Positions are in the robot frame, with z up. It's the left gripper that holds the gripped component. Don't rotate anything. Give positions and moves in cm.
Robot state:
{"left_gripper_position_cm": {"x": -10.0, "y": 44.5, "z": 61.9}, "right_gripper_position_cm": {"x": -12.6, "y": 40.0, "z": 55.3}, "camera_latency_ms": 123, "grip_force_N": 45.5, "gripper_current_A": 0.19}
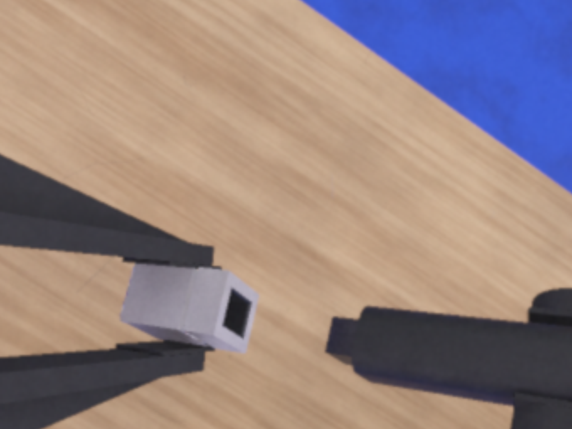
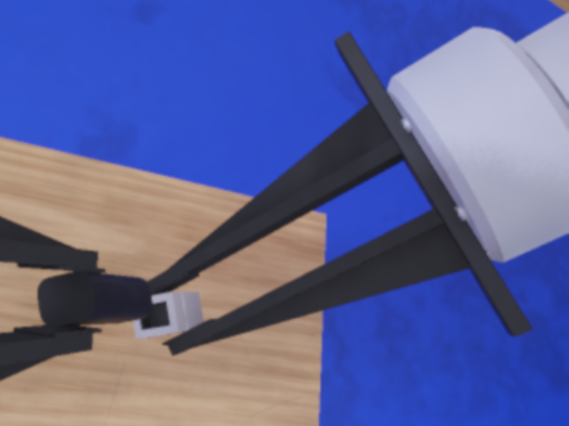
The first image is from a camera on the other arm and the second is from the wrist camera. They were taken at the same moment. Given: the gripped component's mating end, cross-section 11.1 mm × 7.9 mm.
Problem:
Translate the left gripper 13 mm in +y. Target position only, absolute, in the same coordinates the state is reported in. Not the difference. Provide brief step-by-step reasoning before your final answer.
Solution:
Now at {"x": -10.0, "y": 44.5, "z": 61.9}
Move by {"x": 0.0, "y": 1.3, "z": 0.0}
x: -10.0 + 0.0 = -10.0
y: 44.5 + 1.3 = 45.8
z: 61.9 + 0.0 = 61.9
Final answer: {"x": -10.0, "y": 45.8, "z": 61.9}
